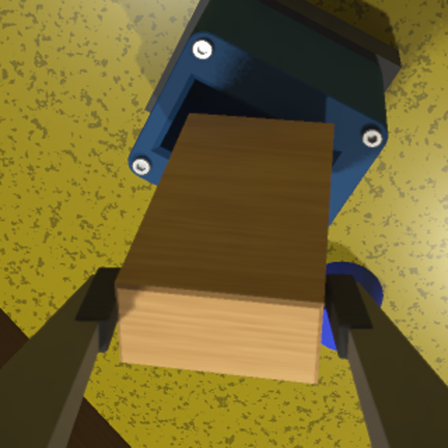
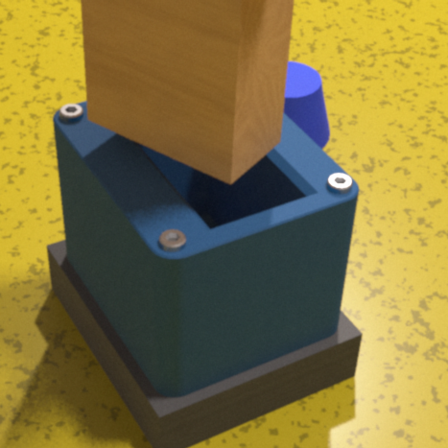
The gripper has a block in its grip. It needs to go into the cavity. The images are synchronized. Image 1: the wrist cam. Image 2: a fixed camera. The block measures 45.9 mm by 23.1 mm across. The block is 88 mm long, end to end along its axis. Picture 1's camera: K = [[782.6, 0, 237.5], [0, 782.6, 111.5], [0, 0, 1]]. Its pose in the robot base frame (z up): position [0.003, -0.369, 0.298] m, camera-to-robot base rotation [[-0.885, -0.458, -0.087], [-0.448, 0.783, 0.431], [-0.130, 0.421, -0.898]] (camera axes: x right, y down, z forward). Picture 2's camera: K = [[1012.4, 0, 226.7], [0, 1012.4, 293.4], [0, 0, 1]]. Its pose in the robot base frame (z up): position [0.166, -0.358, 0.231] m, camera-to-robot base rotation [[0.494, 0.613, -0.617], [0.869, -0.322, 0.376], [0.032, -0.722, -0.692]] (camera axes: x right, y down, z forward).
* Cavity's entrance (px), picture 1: (244, 151)
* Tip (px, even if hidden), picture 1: (260, 149)
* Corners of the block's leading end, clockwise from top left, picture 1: (192, 114), (331, 124), (327, 183), (193, 172)
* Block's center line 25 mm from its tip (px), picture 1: (251, 189)
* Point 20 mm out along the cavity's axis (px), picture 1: (236, 181)
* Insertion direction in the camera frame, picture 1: [0.13, -0.42, 0.90]
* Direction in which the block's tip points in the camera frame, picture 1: [0.14, -0.43, 0.89]
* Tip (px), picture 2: (183, 133)
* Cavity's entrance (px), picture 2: (210, 152)
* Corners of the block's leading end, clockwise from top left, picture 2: (92, 122), (142, 88), (275, 144), (229, 184)
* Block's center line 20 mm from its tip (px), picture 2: (184, 66)
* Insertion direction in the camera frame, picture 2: [-0.03, 0.72, 0.69]
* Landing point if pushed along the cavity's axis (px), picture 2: (183, 153)
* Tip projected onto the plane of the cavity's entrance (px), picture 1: (262, 140)

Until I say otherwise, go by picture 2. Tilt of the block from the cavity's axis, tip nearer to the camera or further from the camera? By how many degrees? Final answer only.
0°

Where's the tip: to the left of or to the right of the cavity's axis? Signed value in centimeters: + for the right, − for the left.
-0.7

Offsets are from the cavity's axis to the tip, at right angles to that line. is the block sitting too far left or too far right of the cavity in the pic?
too far left

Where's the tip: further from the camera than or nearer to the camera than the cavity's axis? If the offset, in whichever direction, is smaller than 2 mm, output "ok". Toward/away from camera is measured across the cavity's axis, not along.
ok

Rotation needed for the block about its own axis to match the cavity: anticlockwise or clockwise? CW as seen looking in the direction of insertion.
Clockwise

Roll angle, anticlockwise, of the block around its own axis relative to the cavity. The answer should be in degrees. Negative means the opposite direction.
26

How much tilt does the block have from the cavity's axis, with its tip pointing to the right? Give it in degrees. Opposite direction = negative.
-1

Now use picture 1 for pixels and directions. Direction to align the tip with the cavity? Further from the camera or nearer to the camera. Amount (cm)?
0.6 cm further

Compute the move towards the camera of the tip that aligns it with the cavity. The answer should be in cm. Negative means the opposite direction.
-0.6

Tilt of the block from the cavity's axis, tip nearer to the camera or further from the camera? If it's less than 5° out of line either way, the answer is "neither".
neither

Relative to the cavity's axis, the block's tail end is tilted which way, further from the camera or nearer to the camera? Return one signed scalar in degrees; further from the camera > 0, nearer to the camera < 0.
1
